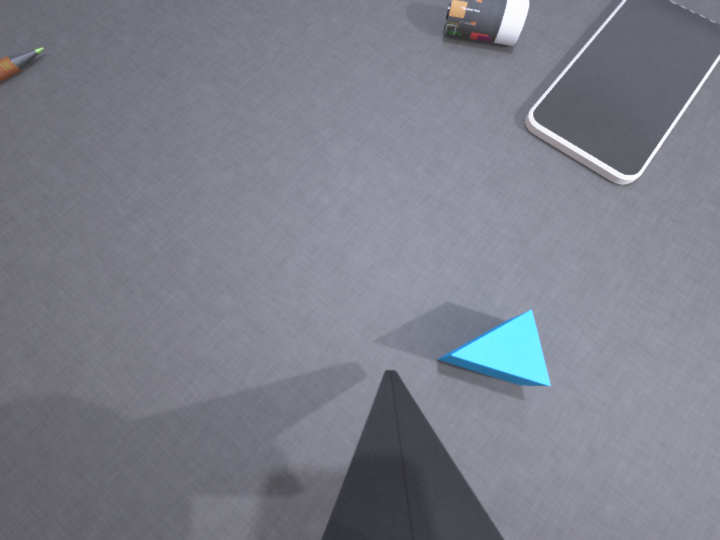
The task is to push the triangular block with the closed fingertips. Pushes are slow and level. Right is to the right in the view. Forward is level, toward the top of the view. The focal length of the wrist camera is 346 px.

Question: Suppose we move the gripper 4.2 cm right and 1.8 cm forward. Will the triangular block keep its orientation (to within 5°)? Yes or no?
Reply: No

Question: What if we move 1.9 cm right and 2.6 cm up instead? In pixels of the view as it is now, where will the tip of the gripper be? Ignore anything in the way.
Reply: (439, 374)

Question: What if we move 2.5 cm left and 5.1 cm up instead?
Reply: (328, 373)
